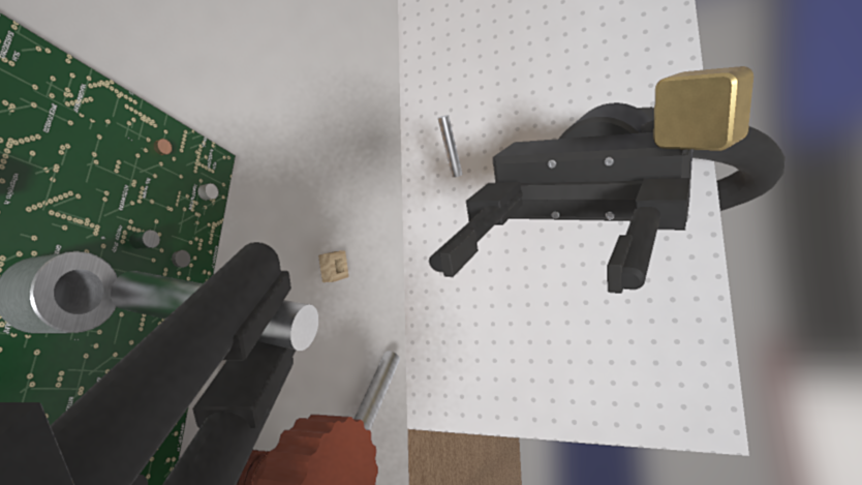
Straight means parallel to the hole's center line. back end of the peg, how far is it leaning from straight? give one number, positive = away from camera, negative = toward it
+4°

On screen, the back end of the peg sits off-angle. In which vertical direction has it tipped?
Down

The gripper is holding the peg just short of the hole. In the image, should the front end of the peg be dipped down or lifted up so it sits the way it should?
down

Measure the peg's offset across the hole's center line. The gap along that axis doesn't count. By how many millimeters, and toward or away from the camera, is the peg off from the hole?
12 mm away from the camera.

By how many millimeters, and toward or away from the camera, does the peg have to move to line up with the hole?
12 mm toward the camera.

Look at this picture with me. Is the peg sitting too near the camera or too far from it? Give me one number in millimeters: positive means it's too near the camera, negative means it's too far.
-12 mm
